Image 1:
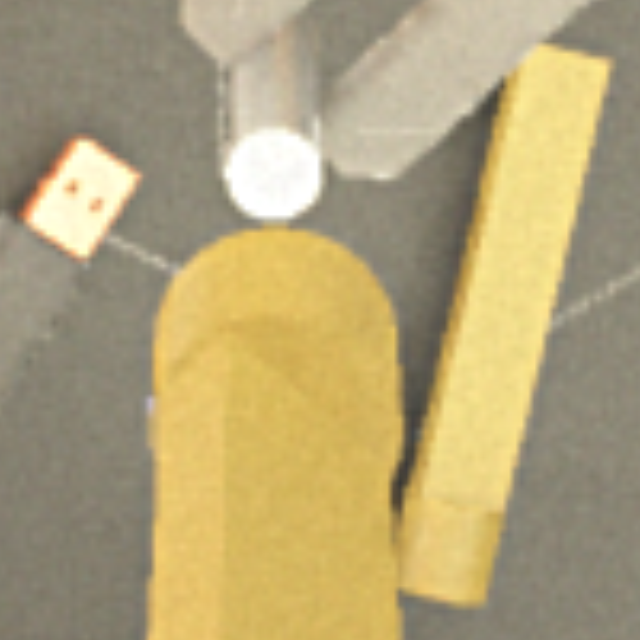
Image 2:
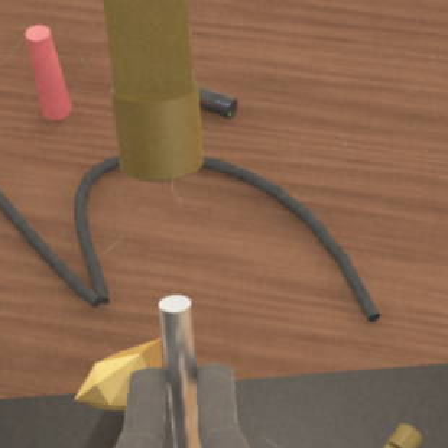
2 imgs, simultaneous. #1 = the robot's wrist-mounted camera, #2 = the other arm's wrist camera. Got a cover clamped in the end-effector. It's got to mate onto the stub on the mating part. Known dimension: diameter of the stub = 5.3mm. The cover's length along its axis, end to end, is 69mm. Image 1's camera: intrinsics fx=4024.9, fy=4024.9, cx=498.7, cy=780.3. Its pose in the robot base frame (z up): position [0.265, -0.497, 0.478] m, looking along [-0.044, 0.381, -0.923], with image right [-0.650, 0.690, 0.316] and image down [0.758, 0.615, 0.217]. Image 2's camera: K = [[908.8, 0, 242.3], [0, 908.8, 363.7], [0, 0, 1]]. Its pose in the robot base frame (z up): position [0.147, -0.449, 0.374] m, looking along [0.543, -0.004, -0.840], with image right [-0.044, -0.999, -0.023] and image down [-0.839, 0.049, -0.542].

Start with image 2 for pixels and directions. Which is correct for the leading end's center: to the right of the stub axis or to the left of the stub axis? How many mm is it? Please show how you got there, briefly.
Leading end at (161, 165), stub at (175, 303)
Gap along the axis ≈ 24.3 mm
Pushed straight on, it lands at (174, 303)
Its miss has a component of 0.1 px left
Scale that way ≈ 6.07 px/mm
Offset = 0.1 / 6.07 = 0.0 mm
Answer: 0.0 mm
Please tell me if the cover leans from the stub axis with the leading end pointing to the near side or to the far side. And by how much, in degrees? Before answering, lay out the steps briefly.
If it were straight, the cover would be seen about 67° from end-on
It's seen about 67° from end-on
Its rear end leans 67 - 67 = 0°
Answer: 0 deg
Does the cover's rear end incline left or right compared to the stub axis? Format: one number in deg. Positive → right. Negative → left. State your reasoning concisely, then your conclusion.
Leading end at (161, 165)
20 mm back along its center line: (148, 27)
If it were straight, that would be at (148, 27)
The difference has a component of 0.0 px right
At about 7.32 px/mm, that's 0.0 / 7.32 = 0.0 mm
Its rear end leans asin(0.0 / 20) = 0° that way
Answer: 0
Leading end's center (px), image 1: (276, 338)
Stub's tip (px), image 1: (274, 174)
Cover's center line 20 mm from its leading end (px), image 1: (277, 501)
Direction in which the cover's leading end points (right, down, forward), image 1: [-0.05, -0.48, 0.87]
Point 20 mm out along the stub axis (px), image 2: (164, 191)
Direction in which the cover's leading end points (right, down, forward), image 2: [0.04, 0.82, 0.58]
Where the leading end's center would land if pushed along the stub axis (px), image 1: (274, 173)
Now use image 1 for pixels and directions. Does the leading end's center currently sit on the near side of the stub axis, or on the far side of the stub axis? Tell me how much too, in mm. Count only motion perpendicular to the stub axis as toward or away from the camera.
0.0 mm
